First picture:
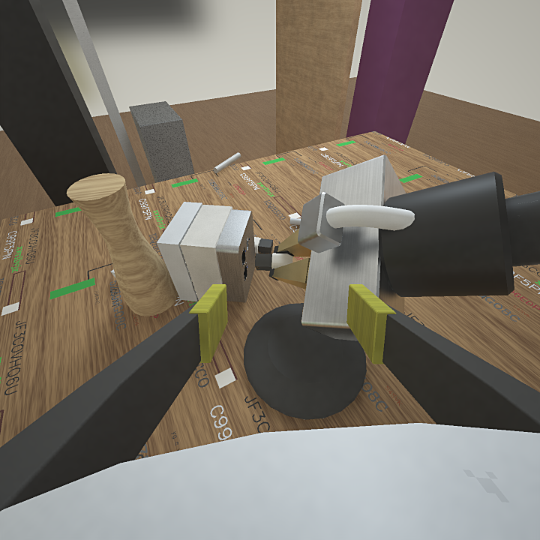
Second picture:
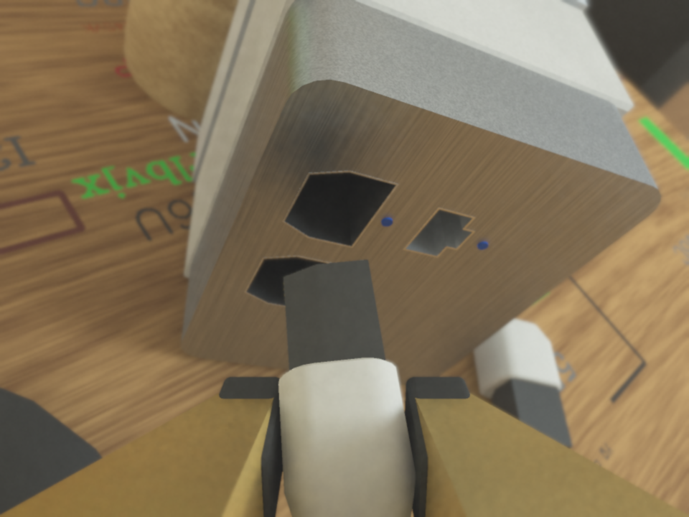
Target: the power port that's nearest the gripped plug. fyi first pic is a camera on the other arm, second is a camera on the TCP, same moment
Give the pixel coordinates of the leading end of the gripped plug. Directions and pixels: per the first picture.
(256, 262)
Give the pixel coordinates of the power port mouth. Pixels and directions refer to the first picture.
(243, 257)
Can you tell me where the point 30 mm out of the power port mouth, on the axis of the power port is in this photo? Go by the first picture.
(272, 259)
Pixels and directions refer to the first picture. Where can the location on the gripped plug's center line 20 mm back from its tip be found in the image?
(275, 263)
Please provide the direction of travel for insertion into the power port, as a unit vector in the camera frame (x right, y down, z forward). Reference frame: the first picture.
[-0.99, -0.09, 0.11]
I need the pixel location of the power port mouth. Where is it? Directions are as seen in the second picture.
(335, 208)
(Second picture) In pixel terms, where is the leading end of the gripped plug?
(326, 292)
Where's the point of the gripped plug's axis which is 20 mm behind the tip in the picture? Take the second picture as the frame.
(340, 411)
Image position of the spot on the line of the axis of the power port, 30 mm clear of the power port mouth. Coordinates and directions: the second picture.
(345, 376)
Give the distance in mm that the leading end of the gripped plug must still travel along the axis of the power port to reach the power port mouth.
12.7 mm
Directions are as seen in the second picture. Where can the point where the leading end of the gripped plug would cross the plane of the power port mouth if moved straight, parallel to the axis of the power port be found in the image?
(323, 230)
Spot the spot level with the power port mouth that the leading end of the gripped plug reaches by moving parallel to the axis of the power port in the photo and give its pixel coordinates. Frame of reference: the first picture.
(244, 261)
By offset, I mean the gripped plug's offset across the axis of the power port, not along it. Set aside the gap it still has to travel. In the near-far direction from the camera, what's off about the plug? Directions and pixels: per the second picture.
It's too far from the camera.
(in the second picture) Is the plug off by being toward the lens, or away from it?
Away from the lens, 5.8 mm.
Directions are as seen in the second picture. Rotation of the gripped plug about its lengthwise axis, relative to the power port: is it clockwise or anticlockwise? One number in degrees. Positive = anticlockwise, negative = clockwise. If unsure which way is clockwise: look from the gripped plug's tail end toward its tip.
24
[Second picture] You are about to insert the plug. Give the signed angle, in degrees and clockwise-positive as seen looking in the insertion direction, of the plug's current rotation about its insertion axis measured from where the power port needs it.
-24°
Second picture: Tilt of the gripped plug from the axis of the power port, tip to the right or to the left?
Left
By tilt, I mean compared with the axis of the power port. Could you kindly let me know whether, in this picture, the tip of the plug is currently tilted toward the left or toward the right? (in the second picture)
The tip is tilted toward the left.
